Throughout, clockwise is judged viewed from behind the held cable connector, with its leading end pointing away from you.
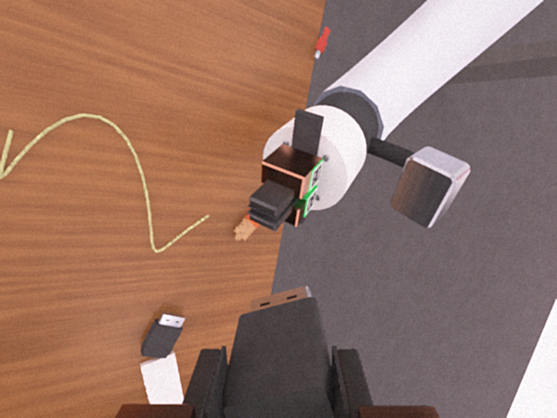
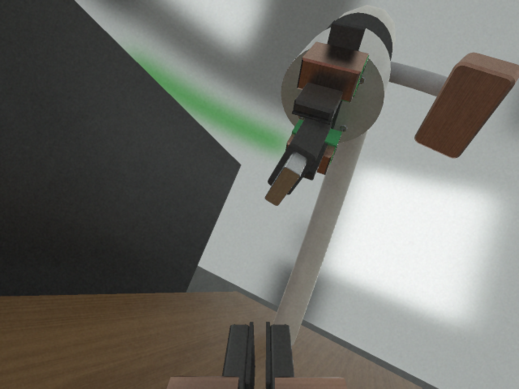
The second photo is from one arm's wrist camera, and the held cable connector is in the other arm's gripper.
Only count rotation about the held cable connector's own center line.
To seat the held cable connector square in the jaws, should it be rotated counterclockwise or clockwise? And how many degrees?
Clockwise, 17°
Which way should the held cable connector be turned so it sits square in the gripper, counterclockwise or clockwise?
Clockwise
